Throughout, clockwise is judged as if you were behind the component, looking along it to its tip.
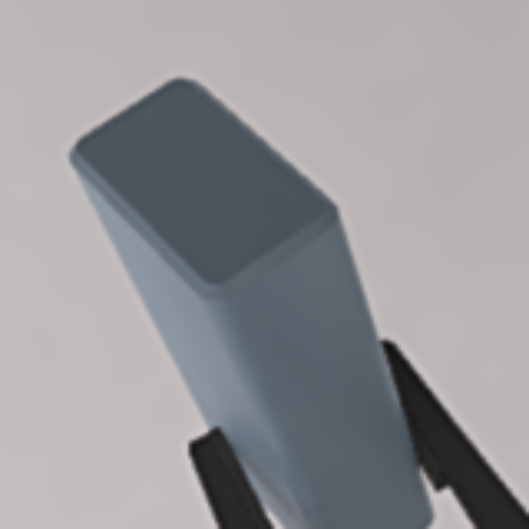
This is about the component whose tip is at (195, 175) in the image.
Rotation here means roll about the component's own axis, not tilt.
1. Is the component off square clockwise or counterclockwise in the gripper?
clockwise
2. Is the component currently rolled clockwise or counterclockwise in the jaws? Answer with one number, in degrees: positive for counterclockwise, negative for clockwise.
-11
